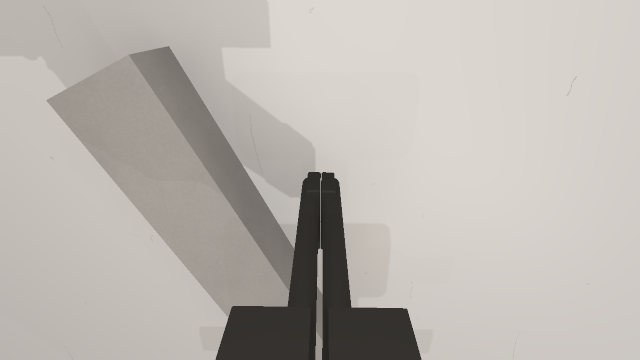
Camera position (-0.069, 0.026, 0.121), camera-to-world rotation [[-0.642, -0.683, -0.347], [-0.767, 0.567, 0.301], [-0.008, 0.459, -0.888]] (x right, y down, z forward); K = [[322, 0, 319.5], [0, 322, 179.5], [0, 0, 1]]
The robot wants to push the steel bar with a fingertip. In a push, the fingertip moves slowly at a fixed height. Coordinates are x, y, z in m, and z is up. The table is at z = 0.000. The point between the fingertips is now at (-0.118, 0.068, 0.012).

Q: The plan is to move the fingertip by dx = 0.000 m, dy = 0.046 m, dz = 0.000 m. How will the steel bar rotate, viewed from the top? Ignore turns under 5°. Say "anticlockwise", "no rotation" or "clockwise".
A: clockwise

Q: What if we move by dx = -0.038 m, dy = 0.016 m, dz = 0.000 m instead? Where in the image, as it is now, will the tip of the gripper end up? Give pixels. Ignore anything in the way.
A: (347, 275)

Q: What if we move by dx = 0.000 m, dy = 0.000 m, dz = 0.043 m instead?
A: (319, 280)

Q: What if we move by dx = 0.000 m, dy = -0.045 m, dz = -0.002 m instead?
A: (418, 128)
